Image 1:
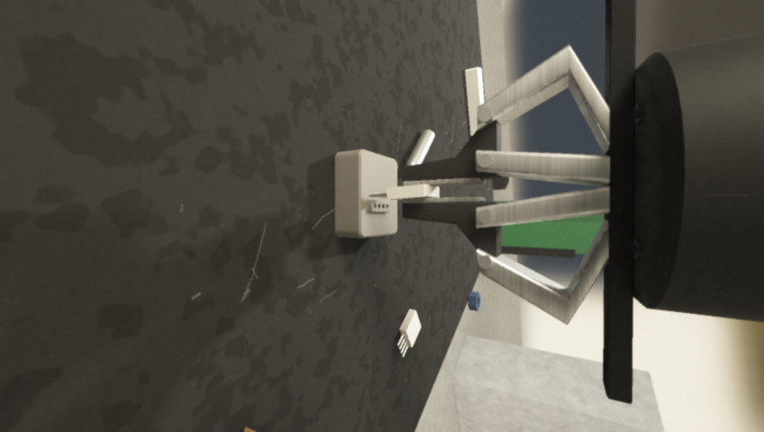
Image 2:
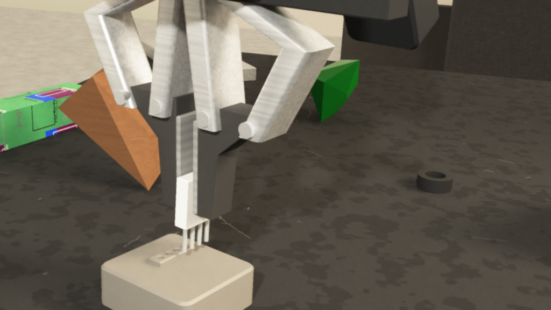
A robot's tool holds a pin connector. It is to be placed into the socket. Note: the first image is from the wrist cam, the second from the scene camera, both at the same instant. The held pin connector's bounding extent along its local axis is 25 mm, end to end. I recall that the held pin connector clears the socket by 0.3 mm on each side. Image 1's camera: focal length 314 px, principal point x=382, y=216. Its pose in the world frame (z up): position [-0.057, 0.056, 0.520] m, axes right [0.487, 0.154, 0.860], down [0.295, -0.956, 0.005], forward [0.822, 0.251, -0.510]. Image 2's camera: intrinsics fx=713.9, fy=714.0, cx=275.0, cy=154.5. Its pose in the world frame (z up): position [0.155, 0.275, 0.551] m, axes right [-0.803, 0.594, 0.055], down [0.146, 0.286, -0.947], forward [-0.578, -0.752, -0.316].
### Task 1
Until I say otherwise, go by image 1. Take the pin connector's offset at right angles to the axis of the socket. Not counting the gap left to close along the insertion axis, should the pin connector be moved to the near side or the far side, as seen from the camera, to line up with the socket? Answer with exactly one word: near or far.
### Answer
far

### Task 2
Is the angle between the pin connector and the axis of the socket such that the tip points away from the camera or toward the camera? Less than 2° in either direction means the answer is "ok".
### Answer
ok

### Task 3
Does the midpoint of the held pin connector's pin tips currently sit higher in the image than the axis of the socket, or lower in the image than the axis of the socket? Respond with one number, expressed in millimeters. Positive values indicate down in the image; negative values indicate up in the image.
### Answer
-4.6

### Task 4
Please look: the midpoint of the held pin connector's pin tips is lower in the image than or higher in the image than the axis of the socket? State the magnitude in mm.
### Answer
Higher, 4.6 mm

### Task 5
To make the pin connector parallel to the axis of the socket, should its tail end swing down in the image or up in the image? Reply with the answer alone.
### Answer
Down

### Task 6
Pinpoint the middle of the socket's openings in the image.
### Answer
x=381, y=206

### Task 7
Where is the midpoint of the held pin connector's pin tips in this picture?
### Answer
x=376, y=195

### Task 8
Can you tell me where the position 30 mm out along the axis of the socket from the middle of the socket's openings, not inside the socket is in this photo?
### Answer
x=447, y=205

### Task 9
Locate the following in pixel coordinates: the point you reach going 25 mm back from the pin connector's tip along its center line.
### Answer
x=432, y=191

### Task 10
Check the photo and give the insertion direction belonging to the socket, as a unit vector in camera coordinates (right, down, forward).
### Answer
[-0.86, 0.00, 0.51]

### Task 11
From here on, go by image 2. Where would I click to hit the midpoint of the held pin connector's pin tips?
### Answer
x=195, y=246

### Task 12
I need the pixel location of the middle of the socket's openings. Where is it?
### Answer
x=172, y=251

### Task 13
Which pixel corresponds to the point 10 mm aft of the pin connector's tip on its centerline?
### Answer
x=196, y=217

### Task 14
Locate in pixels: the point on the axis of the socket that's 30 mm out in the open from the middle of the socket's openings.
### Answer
x=173, y=161

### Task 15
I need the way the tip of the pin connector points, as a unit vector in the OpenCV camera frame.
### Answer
[-0.09, 0.94, 0.34]

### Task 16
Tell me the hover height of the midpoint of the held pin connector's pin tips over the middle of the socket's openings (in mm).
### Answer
1.2 mm

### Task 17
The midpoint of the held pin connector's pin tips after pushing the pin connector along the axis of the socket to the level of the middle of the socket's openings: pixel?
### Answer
x=195, y=249

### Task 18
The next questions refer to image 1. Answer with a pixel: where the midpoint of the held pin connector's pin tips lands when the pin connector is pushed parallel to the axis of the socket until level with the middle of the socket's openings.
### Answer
x=374, y=196

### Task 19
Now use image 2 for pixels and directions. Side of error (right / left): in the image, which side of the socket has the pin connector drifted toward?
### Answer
Right

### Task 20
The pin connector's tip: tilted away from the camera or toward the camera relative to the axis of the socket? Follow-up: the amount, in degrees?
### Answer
Away, 2°
